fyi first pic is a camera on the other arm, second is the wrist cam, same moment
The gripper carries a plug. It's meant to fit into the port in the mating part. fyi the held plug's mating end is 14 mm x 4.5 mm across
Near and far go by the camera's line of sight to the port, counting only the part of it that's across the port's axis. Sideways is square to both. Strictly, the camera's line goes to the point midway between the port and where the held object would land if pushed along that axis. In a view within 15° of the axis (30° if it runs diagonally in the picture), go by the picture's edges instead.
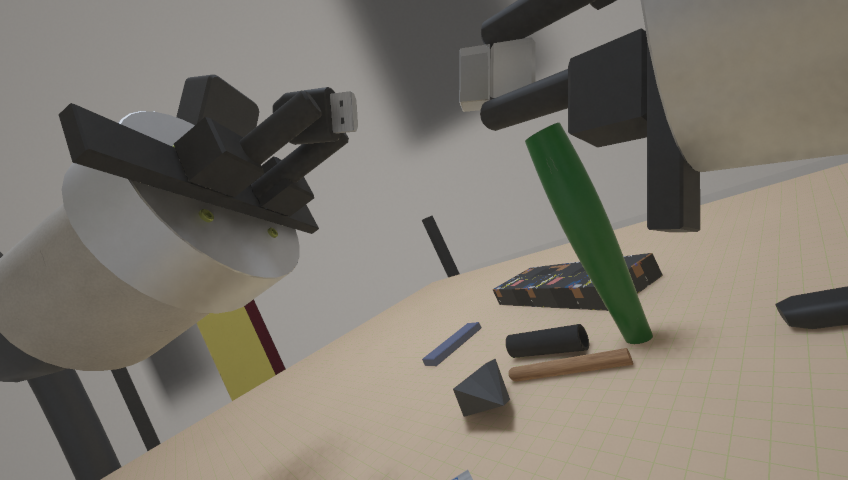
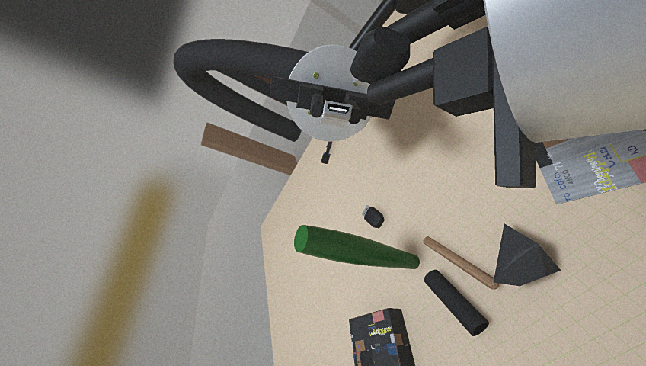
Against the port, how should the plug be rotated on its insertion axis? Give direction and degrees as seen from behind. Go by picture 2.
Anticlockwise 11°
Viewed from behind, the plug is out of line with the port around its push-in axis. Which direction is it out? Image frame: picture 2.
Clockwise
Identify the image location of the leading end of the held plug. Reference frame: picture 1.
[355, 112]
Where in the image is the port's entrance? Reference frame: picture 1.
[461, 81]
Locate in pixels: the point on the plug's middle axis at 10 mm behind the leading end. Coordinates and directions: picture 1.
[331, 114]
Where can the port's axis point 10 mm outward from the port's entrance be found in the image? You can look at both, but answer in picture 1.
[432, 85]
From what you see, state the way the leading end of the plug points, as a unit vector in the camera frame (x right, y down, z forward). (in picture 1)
[0.96, 0.01, -0.28]
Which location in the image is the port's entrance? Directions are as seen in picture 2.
[338, 108]
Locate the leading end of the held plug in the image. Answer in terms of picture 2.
[365, 82]
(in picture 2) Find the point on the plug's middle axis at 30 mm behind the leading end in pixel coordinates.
[387, 46]
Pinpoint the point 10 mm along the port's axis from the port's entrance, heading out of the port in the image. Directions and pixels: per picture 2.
[341, 103]
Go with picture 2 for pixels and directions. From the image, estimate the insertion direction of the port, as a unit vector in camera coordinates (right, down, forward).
[-0.09, 0.05, 0.99]
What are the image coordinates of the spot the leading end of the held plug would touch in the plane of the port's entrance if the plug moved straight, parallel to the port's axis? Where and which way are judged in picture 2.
[348, 110]
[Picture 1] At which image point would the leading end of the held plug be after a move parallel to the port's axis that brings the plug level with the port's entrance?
[460, 100]
